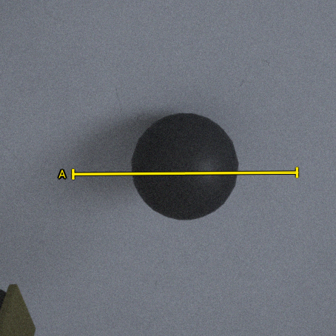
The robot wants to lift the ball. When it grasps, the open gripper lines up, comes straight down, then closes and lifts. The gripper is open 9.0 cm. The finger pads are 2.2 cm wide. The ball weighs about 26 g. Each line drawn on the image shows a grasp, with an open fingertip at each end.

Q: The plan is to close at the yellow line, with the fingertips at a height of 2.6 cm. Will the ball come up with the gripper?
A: Yes
